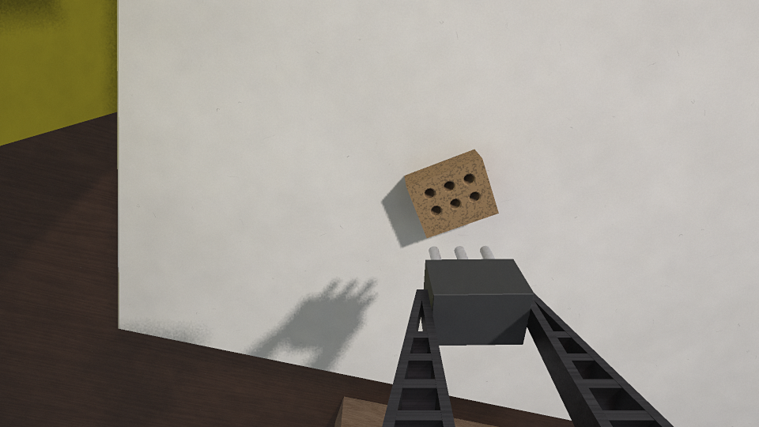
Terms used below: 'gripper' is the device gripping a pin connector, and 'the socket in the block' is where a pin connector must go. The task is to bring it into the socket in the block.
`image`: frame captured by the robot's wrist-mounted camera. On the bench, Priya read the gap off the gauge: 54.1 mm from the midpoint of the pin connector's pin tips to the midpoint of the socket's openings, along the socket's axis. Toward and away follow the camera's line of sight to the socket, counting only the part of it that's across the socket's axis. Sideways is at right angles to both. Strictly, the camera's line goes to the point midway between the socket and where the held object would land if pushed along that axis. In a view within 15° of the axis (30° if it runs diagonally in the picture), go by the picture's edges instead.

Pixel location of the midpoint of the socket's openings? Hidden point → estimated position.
[452, 195]
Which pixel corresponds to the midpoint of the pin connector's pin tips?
[458, 261]
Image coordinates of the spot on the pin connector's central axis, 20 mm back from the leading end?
[467, 286]
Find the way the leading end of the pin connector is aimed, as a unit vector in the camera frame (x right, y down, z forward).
[-0.02, -0.44, 0.90]
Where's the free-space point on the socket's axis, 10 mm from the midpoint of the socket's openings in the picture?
[455, 202]
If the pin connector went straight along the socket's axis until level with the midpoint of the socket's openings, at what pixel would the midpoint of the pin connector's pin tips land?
[441, 213]
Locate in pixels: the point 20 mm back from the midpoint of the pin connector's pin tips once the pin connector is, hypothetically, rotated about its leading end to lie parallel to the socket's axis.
[466, 285]
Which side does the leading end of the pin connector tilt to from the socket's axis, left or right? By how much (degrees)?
0.5° left
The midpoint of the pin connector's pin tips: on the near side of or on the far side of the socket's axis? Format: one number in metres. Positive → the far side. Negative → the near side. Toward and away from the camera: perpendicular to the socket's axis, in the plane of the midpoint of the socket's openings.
0.0084
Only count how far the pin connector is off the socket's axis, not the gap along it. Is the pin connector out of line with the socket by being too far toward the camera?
No
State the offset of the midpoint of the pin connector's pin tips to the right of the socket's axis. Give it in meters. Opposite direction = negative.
-0.0097
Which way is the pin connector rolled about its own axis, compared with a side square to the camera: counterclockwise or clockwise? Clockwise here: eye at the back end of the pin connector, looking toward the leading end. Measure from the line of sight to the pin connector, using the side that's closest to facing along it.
clockwise
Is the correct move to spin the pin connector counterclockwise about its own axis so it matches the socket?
yes
